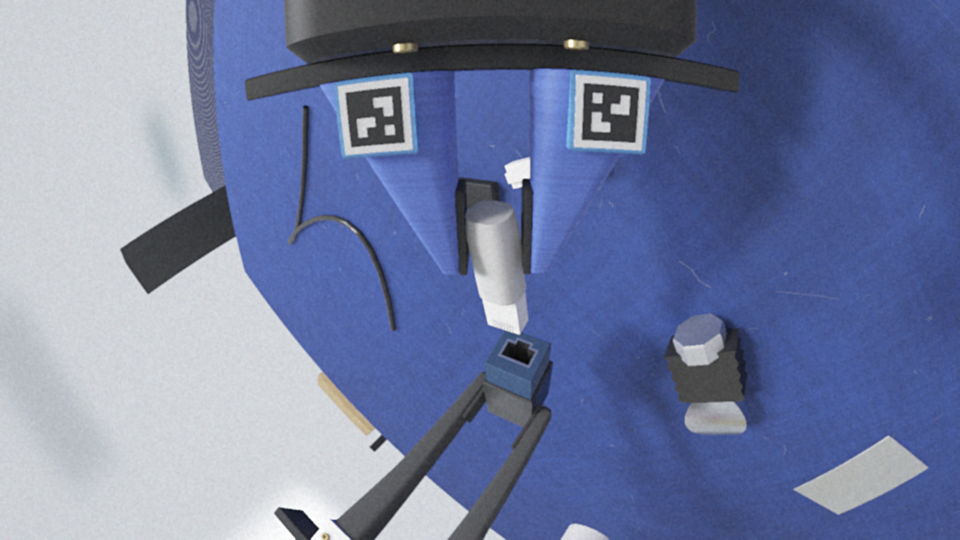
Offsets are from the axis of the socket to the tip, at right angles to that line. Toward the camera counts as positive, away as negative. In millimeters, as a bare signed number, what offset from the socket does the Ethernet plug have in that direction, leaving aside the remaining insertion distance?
5
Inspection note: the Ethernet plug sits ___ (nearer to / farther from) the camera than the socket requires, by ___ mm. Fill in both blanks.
Nearer to, 5 mm
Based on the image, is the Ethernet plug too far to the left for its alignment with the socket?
Yes
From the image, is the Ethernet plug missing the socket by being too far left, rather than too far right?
Yes
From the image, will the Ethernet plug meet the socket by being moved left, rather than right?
No
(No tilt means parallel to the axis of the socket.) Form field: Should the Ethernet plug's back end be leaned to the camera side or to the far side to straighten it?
The back end should be leaned 5° to the camera side.
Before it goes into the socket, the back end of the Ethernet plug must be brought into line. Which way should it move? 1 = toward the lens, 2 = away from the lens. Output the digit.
1
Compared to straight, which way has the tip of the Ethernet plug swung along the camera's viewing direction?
Toward the camera
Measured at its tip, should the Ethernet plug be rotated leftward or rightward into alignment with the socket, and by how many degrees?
Leftward, 4°
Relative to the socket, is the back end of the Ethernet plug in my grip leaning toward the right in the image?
No
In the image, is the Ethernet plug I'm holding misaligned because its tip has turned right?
Yes
